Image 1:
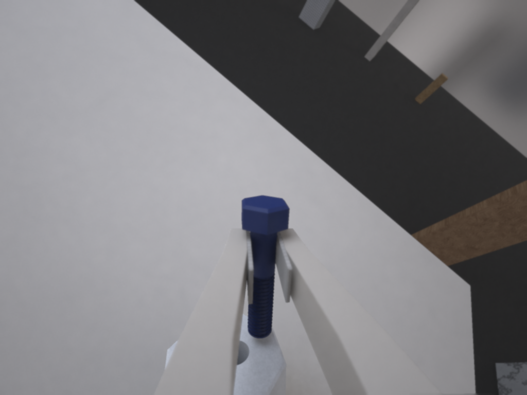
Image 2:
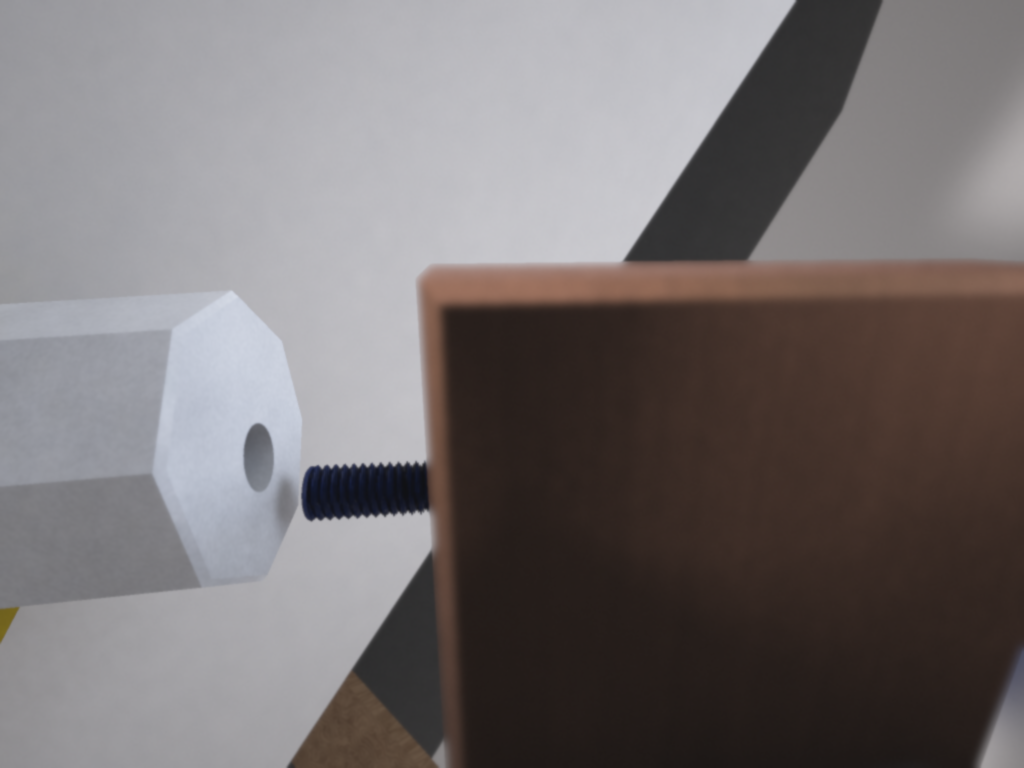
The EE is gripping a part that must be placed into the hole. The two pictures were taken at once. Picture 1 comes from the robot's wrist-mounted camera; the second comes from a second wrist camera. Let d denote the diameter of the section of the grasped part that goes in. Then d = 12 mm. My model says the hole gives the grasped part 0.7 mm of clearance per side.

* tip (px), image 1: (259, 329)
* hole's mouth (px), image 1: (234, 352)
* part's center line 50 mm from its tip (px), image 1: (263, 234)
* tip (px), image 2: (309, 493)
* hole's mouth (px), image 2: (259, 457)
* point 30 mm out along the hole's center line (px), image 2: (414, 444)
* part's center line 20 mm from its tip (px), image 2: (404, 488)
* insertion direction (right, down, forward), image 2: [-0.99, 0.08, -0.08]
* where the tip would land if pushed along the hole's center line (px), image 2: (282, 495)
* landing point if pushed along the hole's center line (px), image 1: (259, 338)
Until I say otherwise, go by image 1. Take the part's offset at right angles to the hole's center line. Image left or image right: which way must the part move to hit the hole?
Image left
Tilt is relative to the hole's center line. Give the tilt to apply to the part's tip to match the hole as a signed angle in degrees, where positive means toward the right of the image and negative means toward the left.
+2.7°
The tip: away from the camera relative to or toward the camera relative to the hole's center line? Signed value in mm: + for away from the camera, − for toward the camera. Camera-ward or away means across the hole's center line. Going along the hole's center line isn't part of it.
6.5
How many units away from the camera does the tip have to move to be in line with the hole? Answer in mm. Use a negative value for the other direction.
-6.5
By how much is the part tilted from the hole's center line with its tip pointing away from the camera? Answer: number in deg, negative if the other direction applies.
-0.2
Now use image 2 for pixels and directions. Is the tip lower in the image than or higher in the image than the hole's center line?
lower
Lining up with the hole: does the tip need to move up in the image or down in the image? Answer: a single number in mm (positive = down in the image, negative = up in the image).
-8.1
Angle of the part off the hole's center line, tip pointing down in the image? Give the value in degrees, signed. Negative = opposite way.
-2.4
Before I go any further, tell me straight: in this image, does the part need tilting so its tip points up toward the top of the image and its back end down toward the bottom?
No
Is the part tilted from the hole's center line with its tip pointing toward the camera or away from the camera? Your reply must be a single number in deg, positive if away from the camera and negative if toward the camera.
-1.3
